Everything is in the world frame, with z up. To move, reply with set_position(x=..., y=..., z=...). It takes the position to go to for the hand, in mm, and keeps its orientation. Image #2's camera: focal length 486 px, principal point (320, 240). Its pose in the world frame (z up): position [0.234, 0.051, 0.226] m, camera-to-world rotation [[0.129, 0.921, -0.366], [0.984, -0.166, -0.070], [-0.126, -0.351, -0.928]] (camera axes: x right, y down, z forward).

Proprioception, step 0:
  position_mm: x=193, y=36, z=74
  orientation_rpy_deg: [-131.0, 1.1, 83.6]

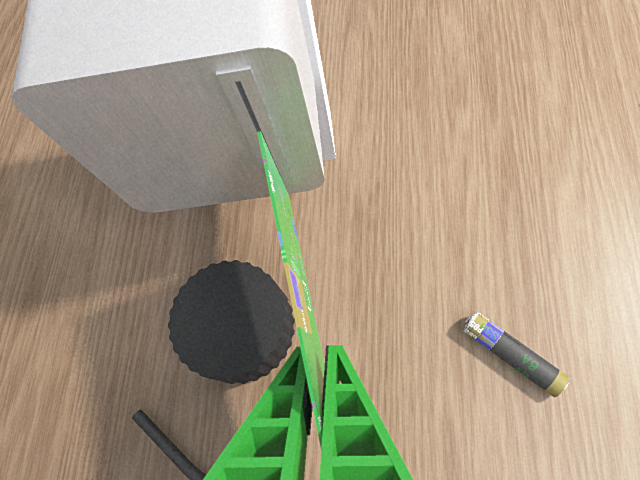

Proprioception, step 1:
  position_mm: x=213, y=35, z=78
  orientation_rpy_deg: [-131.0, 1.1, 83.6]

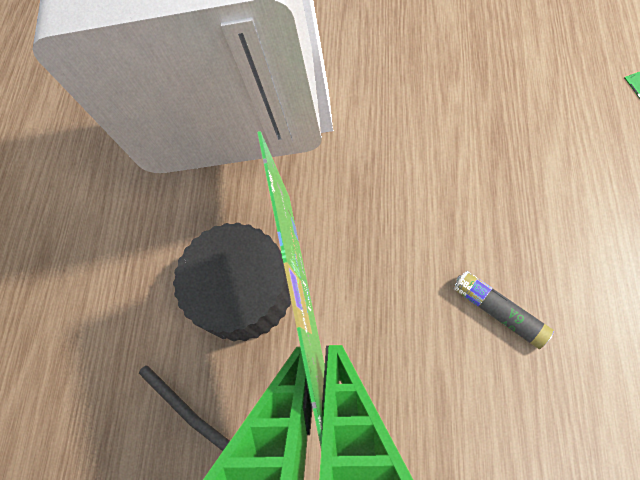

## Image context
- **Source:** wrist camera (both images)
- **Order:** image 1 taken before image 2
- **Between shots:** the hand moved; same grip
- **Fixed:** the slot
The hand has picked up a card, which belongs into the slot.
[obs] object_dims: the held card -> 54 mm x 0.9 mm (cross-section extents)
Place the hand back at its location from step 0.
set_position(x=193, y=36, z=74)
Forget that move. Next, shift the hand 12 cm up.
set_position(x=213, y=35, z=198)
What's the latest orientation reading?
[-131.0, 1.1, 83.6]
